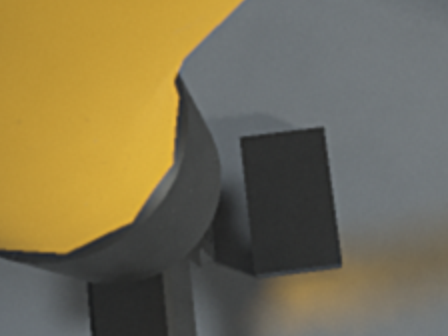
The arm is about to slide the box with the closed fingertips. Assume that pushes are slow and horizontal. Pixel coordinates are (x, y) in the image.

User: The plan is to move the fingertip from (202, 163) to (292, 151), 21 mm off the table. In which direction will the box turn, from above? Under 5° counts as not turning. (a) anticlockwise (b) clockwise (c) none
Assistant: b

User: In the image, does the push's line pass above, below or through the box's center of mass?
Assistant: Above it

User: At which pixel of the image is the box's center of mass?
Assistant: (291, 203)

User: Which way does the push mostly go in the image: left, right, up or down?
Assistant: right
